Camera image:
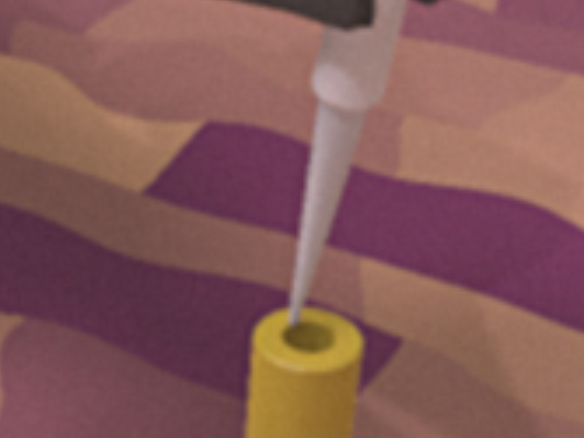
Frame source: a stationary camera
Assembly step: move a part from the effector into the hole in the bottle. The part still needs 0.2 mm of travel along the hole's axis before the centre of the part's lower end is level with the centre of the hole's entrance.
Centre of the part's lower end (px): [293, 321]
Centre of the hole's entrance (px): [308, 337]
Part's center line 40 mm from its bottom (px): [354, 60]
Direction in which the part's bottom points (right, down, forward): [-0.14, 0.70, 0.70]
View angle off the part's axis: 50°
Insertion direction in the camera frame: [-0.05, 0.79, 0.62]
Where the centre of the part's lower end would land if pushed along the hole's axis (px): [293, 322]
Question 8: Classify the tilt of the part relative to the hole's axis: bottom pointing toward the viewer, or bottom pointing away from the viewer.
Away
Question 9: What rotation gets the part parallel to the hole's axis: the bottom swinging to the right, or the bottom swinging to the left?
Right
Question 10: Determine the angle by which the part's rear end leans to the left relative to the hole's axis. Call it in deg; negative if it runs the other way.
-6
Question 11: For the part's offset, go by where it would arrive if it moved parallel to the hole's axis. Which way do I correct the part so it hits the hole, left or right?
right
